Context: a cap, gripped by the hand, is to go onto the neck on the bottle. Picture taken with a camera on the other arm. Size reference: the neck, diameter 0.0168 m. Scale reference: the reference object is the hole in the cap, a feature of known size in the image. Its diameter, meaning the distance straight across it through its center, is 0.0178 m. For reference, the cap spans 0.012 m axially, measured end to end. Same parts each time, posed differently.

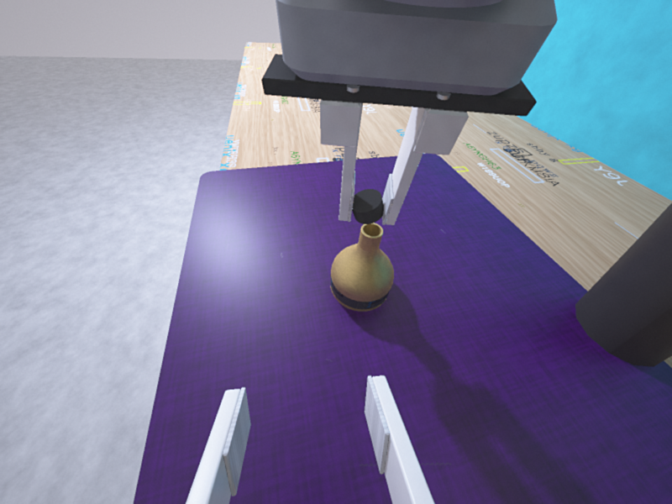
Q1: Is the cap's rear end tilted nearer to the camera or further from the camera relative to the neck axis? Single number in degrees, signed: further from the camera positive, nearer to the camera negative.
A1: -10

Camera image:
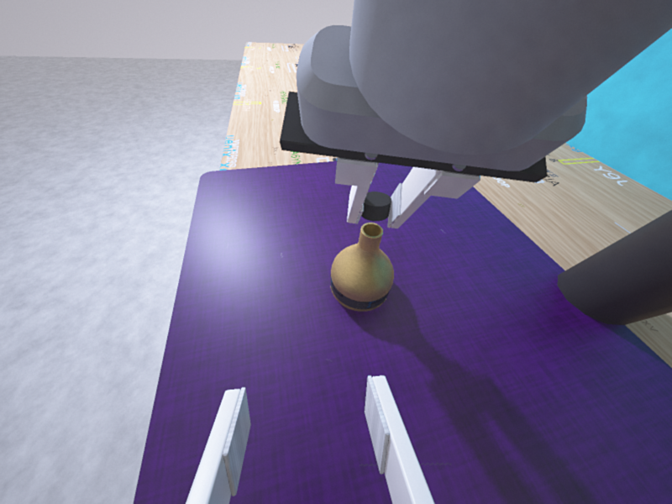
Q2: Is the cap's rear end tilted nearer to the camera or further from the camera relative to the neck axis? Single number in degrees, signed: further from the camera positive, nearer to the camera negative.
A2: 7
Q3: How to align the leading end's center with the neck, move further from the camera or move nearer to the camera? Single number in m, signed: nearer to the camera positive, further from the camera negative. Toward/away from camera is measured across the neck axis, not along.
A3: 0.006

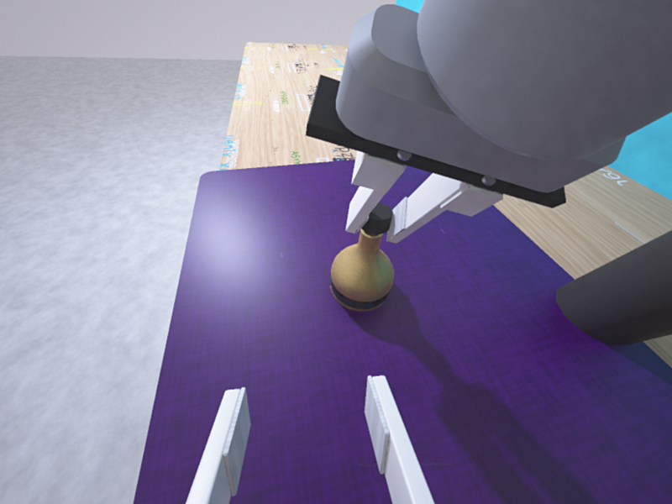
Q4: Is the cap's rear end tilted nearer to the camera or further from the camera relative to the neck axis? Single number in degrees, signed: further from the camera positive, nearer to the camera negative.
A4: 6
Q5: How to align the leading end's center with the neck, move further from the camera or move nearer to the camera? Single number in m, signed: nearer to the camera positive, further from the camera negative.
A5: -0.005

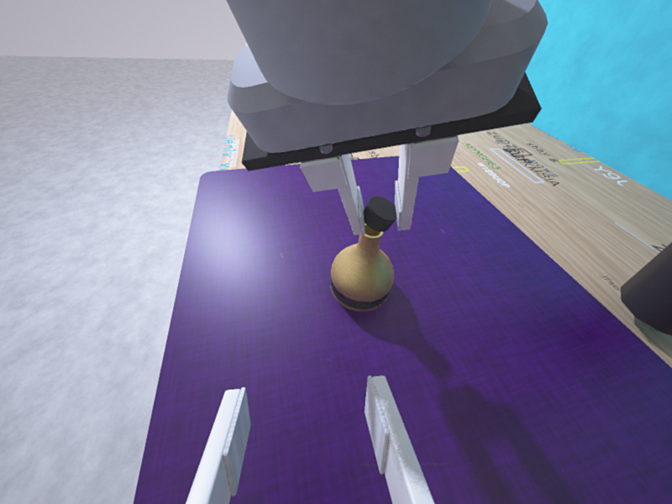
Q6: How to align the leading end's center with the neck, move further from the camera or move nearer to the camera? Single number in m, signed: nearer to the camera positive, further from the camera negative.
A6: -0.005

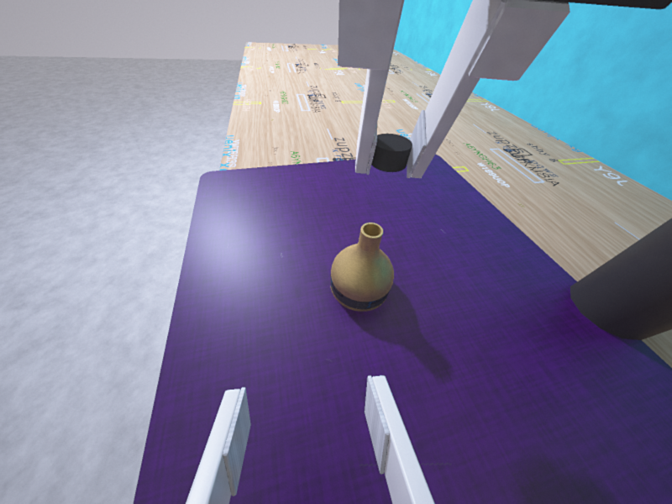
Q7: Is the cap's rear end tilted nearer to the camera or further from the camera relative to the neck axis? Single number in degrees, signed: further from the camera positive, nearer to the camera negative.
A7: 0
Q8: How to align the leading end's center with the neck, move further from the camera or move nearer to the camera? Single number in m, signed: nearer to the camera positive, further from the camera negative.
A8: 0.000

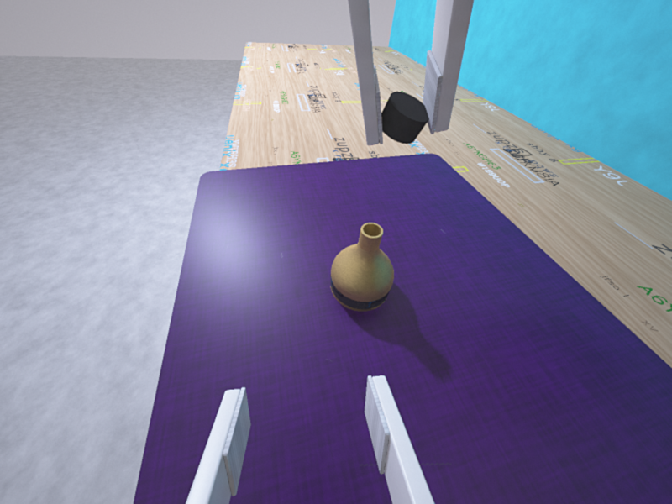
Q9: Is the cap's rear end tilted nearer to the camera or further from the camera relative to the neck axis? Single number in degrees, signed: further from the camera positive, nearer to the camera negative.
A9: -8
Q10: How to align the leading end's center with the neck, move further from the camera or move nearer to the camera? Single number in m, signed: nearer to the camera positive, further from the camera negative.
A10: -0.003

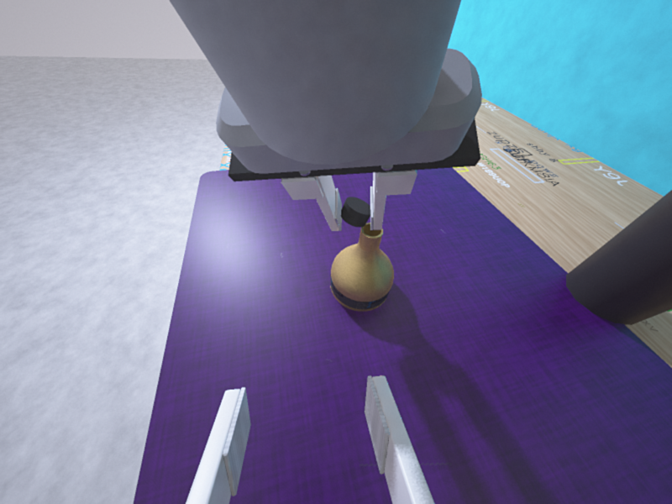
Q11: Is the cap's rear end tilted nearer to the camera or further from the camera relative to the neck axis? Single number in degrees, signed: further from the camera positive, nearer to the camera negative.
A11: 11
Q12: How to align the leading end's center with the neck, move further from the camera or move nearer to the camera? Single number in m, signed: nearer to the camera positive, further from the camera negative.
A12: 0.005

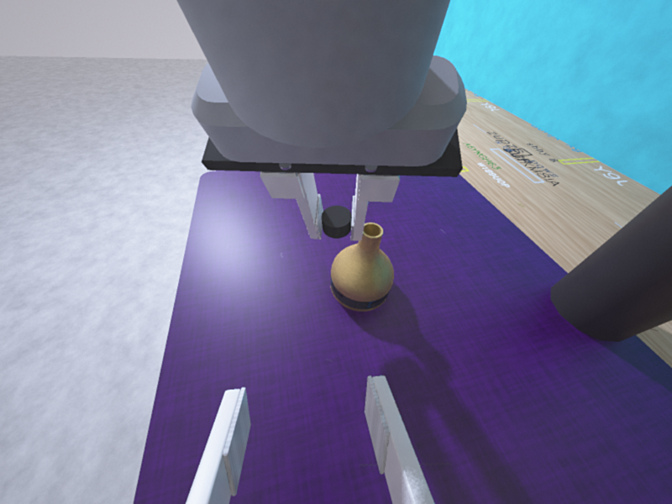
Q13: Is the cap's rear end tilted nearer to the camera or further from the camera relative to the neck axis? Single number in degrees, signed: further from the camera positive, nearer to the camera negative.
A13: -5
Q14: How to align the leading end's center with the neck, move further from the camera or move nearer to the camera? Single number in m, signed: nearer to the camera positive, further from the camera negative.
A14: -0.005
